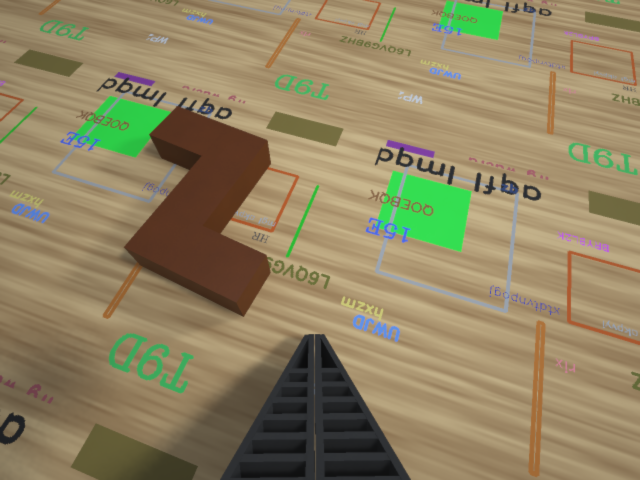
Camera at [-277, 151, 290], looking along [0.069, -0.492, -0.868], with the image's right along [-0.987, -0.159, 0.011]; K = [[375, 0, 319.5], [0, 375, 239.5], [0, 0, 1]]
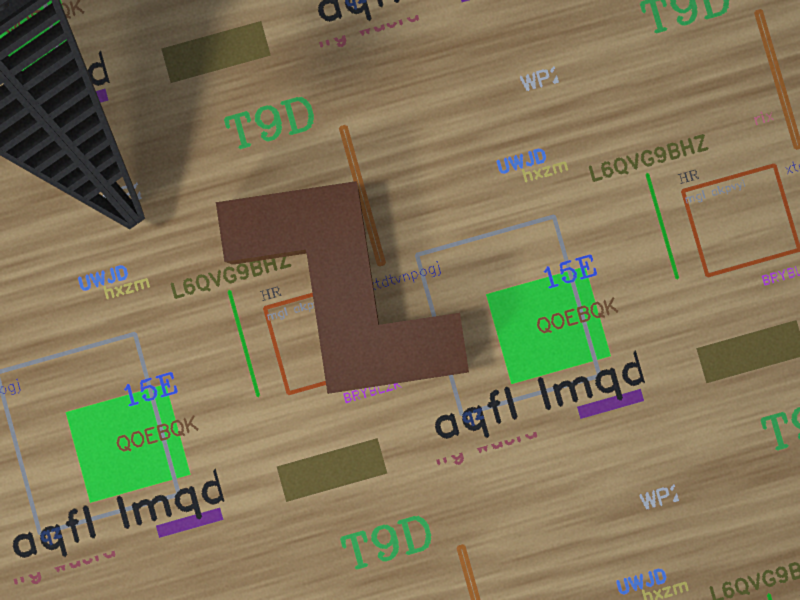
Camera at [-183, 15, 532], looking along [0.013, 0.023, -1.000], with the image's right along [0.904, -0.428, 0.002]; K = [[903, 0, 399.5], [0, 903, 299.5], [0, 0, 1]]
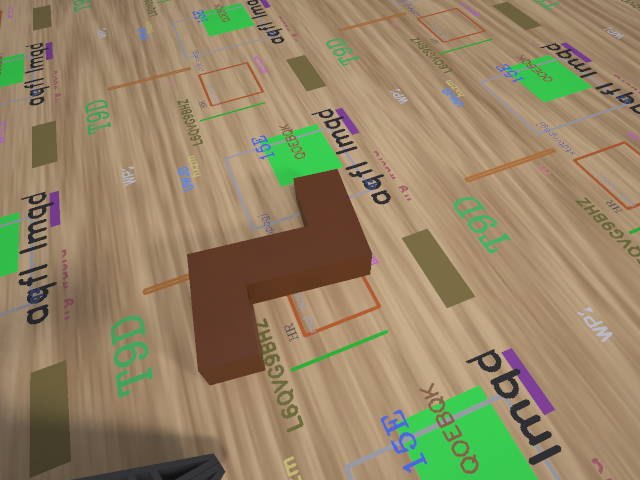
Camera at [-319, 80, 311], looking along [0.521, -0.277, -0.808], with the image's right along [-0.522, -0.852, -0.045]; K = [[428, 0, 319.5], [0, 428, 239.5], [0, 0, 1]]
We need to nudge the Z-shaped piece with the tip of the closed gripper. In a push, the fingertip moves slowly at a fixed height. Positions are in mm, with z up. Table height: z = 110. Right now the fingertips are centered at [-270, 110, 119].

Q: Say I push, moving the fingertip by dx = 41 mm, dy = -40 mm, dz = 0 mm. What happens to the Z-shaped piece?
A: It slides along with almost no turn.

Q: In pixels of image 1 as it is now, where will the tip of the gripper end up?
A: [249, 257]

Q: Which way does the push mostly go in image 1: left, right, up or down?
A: up

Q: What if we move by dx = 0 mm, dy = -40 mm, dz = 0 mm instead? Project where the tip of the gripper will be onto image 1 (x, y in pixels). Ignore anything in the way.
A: [327, 269]

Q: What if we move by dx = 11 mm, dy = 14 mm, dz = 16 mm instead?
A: [280, 370]
